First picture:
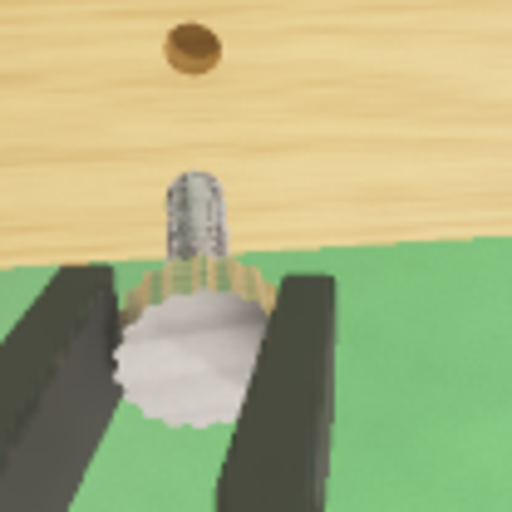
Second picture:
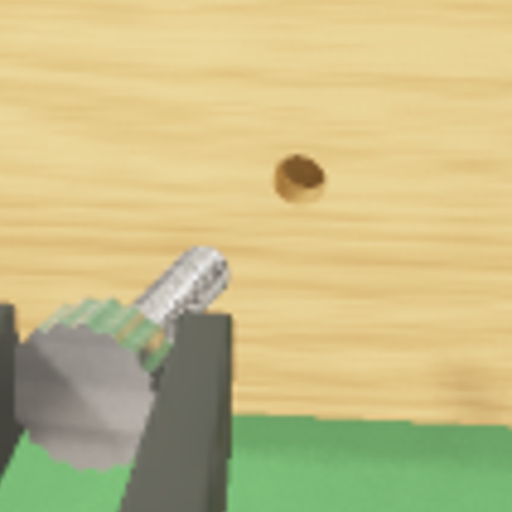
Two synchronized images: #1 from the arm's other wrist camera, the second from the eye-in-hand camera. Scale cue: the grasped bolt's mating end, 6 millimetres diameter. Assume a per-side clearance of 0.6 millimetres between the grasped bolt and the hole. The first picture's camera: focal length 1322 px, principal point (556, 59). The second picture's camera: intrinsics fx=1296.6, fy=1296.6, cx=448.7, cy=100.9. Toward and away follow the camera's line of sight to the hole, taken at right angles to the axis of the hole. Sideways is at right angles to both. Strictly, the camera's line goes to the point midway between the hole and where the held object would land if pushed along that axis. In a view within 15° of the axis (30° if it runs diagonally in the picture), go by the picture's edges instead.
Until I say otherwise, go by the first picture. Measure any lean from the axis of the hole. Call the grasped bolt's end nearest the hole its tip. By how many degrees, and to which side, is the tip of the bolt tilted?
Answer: 8° to the left
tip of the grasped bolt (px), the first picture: (195, 193)
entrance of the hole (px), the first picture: (192, 49)
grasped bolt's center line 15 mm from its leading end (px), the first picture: (198, 273)
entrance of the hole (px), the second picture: (299, 180)
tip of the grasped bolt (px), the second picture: (205, 269)
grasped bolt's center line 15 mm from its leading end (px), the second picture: (146, 331)
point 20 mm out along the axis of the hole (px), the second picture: (266, 244)
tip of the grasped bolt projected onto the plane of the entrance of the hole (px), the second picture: (271, 159)
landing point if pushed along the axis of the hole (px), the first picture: (224, 69)
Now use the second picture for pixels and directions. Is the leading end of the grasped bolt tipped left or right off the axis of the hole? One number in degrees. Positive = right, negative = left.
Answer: 7
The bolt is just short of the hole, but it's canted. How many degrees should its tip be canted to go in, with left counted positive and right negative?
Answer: +7°
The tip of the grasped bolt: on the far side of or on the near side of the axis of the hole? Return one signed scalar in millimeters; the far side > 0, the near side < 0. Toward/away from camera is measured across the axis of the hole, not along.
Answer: -0.8
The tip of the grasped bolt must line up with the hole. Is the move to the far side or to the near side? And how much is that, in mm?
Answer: 0.8 mm to the far side
